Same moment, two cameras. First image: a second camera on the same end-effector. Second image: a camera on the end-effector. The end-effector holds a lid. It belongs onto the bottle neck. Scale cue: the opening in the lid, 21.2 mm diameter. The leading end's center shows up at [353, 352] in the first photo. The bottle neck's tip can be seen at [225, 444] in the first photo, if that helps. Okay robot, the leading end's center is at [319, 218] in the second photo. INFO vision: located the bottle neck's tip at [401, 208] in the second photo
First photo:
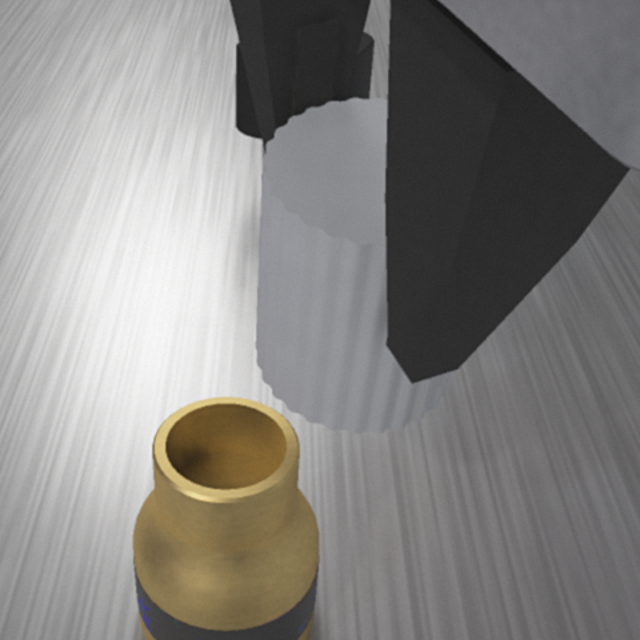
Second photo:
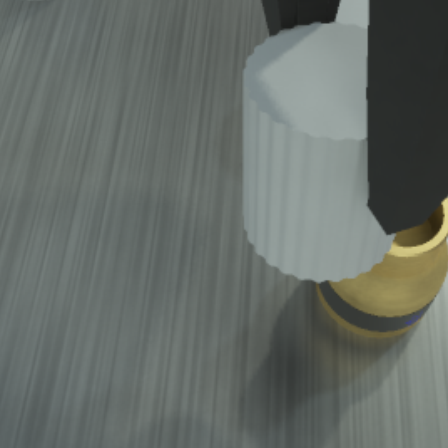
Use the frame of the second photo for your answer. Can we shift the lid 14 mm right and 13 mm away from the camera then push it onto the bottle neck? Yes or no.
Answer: No. Swing the lid's top 4° right and 10° towards the camera, pivoting on its leading end. Then make that move, and slide it straight on.
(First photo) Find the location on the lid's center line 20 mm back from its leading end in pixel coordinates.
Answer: [371, 242]
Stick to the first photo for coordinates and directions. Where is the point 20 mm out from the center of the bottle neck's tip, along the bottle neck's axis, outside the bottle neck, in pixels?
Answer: [225, 322]
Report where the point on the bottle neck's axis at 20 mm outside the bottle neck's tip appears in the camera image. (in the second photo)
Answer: [424, 149]
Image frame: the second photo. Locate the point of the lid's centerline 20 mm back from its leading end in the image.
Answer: [329, 134]
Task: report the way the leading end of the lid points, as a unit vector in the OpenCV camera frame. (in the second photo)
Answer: [0.00, 0.71, 0.71]
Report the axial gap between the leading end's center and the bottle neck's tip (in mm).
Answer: 10
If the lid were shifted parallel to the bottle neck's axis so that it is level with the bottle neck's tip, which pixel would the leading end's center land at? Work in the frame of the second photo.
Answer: [314, 243]
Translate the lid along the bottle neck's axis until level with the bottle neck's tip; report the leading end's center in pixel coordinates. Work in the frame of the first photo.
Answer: [348, 406]
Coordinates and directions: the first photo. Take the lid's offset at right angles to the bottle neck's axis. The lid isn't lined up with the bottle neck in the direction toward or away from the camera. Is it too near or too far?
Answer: Too far
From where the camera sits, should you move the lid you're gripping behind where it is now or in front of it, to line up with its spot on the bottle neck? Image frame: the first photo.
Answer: In front
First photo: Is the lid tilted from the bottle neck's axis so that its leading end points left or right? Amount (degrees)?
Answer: 1° left
